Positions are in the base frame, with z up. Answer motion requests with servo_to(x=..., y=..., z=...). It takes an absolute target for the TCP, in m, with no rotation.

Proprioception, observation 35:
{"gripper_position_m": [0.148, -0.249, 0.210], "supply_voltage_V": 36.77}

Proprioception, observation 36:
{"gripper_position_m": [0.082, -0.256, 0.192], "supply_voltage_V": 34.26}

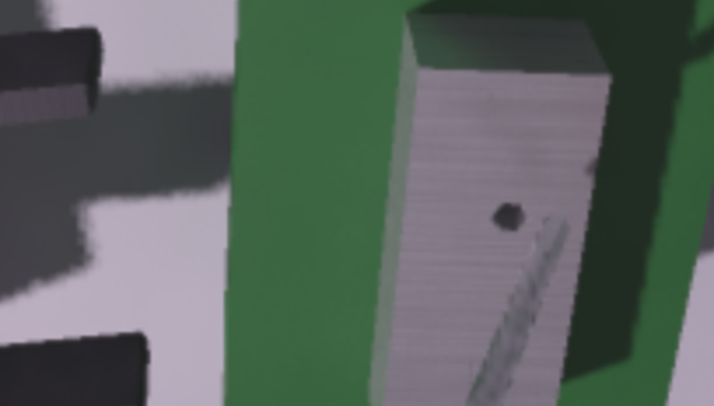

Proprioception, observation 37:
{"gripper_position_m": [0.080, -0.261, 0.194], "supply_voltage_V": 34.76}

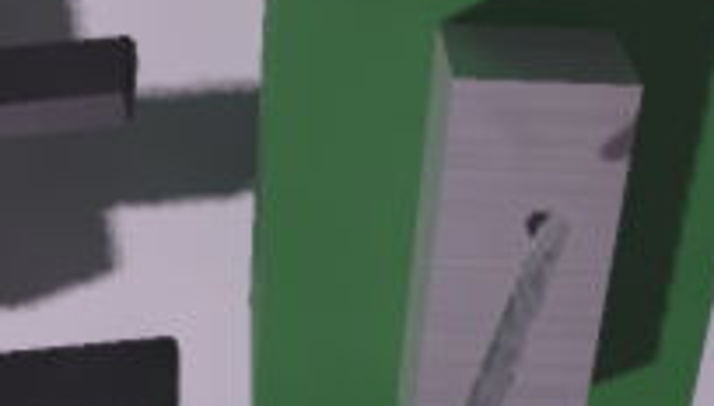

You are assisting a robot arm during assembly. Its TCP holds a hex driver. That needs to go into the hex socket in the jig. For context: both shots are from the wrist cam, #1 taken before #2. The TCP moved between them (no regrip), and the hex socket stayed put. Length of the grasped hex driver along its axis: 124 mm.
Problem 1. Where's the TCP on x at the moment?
0.080

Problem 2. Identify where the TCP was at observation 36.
[0.082, -0.256, 0.192]

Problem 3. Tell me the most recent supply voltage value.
34.76 V

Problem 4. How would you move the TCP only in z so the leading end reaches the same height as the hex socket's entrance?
servo_to(x=0.080, y=-0.261, z=0.183)
